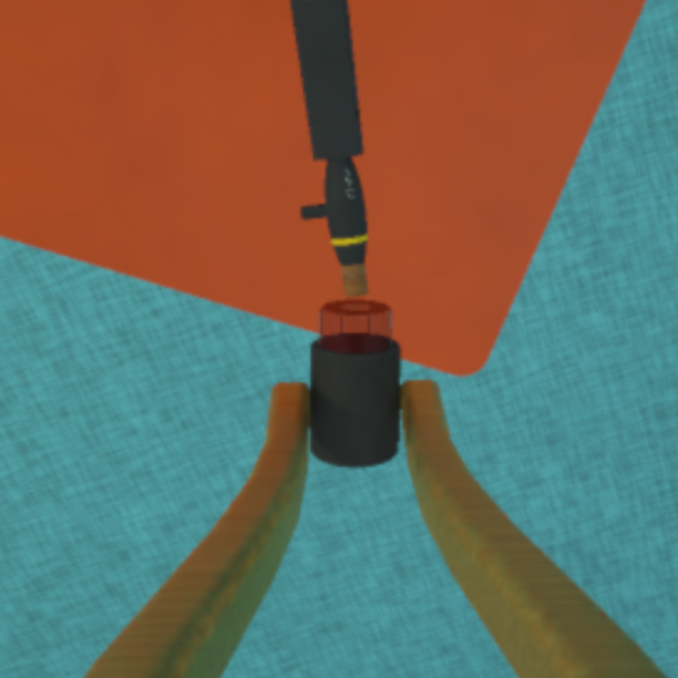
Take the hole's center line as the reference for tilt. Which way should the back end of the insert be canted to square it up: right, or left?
It should be canted right.
